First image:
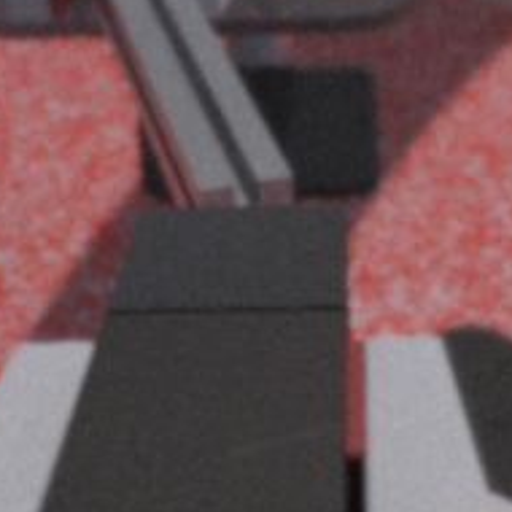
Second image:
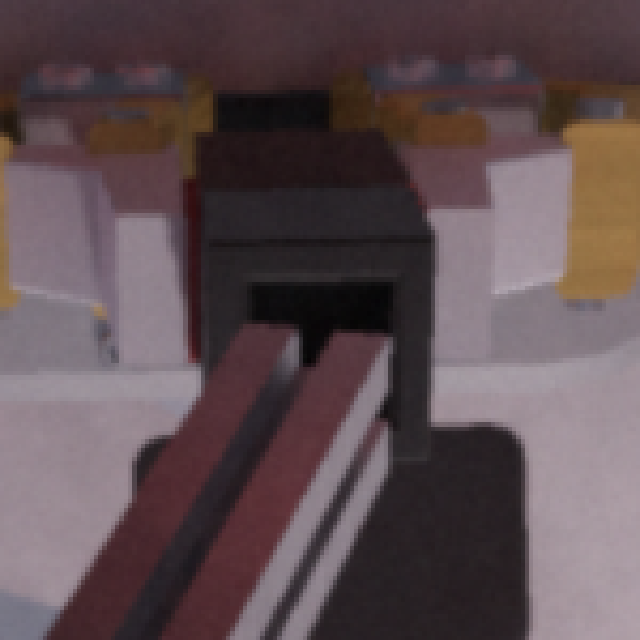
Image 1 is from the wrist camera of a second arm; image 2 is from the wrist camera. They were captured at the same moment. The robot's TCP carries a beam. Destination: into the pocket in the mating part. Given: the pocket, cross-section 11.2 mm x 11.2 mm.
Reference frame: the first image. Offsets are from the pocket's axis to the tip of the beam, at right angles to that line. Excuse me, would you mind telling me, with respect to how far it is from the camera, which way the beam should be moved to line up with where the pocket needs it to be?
Nearer the camera
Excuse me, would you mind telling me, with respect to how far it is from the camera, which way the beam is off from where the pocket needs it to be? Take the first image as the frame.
Too far from the camera
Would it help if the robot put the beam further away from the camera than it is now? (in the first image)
No
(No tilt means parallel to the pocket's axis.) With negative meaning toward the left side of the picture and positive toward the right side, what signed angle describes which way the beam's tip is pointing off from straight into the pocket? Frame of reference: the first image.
+20°
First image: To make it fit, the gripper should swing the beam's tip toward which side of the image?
Left
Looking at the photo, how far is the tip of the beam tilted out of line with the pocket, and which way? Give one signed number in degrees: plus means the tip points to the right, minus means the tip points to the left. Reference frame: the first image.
20°
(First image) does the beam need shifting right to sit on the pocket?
yes
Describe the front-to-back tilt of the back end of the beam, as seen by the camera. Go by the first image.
Leaning toward the camera
